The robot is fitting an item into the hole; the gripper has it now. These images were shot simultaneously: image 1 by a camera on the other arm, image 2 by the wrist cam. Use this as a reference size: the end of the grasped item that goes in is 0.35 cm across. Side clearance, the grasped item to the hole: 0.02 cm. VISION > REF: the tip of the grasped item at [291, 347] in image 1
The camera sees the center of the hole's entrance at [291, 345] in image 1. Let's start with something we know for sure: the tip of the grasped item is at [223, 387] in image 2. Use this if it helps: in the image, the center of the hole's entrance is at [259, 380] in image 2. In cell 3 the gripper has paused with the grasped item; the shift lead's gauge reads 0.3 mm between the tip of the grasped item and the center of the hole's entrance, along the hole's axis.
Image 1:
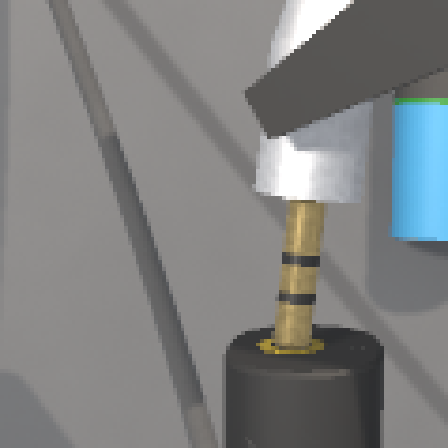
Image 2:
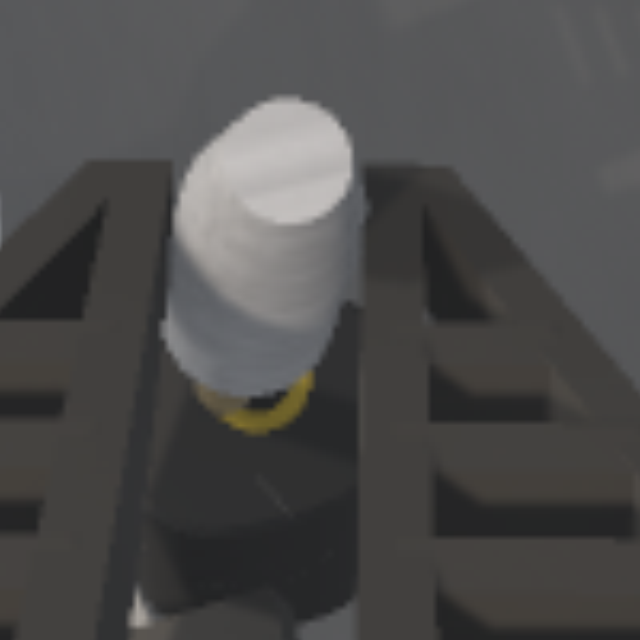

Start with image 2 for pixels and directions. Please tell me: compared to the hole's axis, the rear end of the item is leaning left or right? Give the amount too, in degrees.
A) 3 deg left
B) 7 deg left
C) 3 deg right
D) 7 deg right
D
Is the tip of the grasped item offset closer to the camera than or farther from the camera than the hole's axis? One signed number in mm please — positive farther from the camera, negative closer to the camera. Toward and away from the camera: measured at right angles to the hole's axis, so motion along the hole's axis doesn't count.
-0.4
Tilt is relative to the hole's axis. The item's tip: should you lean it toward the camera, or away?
toward
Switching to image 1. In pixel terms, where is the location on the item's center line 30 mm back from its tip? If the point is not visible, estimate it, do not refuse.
[327, 24]
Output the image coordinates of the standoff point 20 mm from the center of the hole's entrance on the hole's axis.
[293, 132]
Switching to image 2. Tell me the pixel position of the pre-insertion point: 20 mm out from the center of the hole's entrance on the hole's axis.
[252, 233]
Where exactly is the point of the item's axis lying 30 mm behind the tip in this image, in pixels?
[278, 197]
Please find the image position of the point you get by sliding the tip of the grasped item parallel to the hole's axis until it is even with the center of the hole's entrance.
[223, 389]
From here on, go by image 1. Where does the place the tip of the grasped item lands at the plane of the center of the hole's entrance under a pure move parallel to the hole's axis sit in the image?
[291, 351]
